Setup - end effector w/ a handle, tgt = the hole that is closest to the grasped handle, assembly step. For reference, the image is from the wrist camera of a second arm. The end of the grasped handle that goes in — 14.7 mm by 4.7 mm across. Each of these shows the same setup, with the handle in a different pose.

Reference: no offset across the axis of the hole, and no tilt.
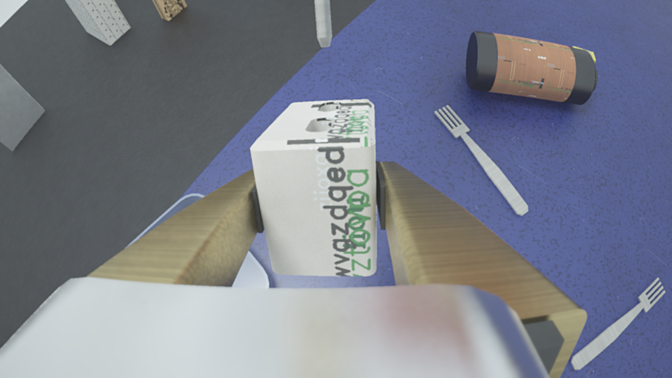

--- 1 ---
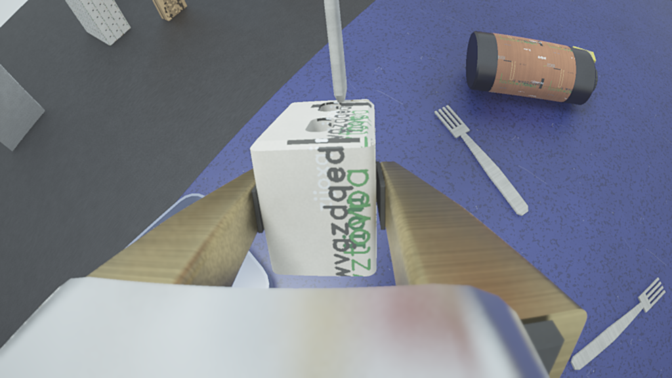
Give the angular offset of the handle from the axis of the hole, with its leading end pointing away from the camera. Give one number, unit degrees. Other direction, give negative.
6
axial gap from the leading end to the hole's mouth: 2 mm

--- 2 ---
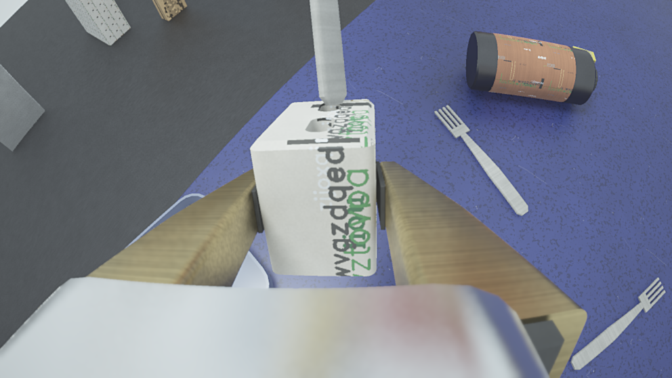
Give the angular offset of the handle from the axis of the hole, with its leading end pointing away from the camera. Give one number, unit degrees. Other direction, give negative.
-9
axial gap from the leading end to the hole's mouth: 1 mm

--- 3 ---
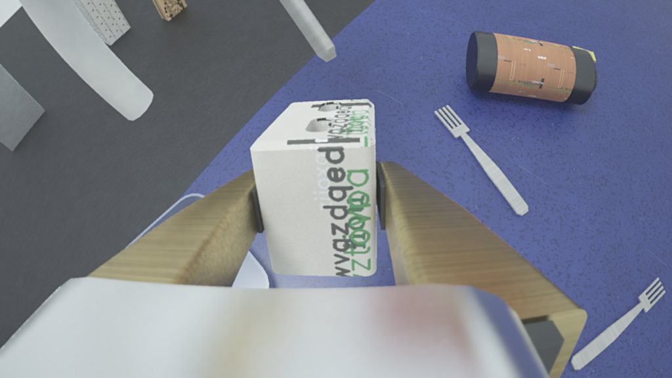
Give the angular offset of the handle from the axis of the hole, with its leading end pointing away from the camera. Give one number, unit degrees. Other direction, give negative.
-3
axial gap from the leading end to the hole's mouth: 20 mm
